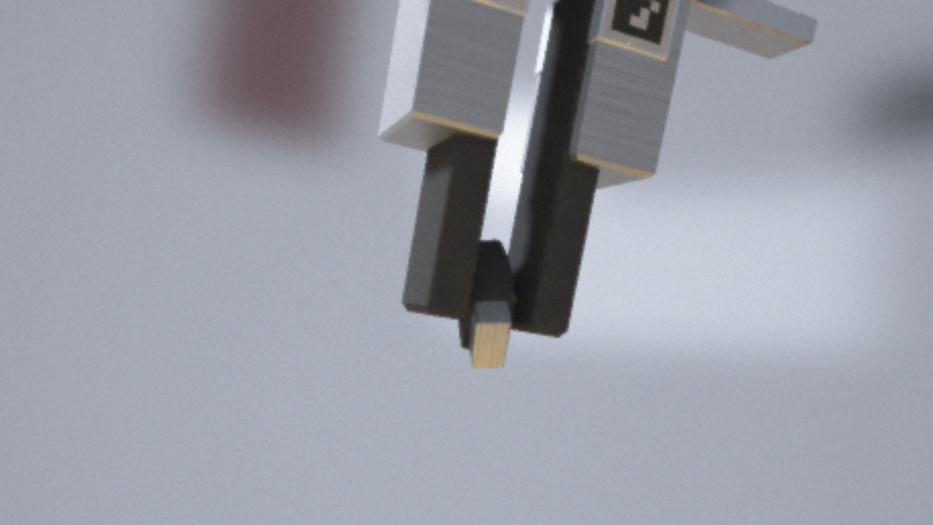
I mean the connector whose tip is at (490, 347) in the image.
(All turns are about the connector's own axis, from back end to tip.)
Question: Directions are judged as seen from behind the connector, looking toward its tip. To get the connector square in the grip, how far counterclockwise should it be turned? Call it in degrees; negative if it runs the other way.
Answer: 18

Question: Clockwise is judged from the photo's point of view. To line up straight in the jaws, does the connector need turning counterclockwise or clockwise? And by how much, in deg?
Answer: Clockwise, 18°

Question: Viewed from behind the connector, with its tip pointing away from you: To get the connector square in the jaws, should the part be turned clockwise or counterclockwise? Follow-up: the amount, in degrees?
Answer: Counterclockwise, 18°
